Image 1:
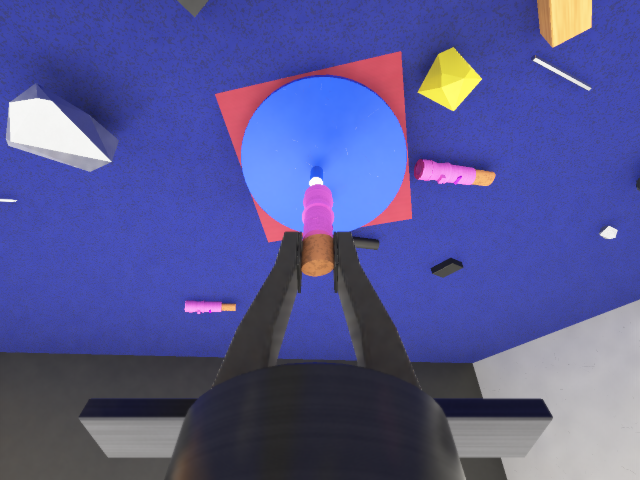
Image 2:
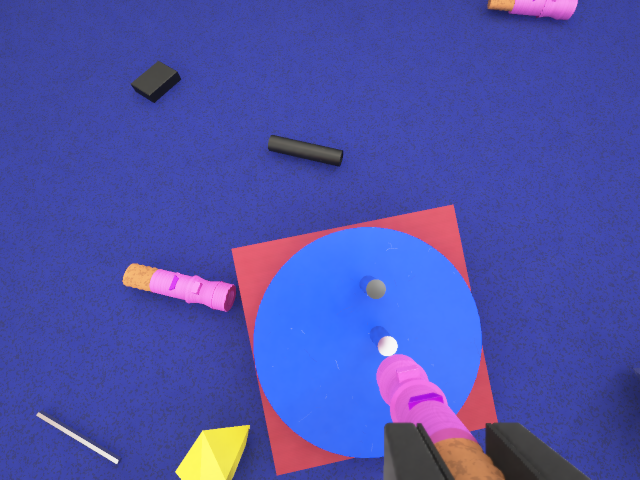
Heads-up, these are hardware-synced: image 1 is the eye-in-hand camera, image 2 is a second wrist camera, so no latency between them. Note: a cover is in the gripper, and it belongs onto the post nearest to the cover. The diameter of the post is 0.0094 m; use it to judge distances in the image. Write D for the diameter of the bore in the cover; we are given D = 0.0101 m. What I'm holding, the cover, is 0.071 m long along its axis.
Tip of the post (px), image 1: [316, 183]
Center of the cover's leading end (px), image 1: [318, 196]
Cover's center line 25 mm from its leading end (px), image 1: [318, 216]
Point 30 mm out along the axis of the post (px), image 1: [314, 204]
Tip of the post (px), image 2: [387, 346]
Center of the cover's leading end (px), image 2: [398, 376]
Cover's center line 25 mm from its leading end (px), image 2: [418, 407]
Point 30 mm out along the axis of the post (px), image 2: [406, 369]
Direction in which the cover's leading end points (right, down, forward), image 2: [-0.02, 0.01, 1.00]
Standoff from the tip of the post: 26.8 mm
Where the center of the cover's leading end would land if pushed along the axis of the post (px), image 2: [383, 354]
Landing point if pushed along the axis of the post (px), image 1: [319, 178]
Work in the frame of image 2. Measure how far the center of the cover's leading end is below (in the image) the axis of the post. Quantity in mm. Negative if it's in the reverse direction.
3.7
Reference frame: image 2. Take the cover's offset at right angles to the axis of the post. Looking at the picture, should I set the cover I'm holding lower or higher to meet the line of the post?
higher
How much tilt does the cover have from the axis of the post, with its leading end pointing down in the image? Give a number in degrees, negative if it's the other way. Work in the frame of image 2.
0
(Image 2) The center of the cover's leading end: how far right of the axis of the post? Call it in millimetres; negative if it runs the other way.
-2.2
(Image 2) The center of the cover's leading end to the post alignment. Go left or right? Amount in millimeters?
2.2 mm right
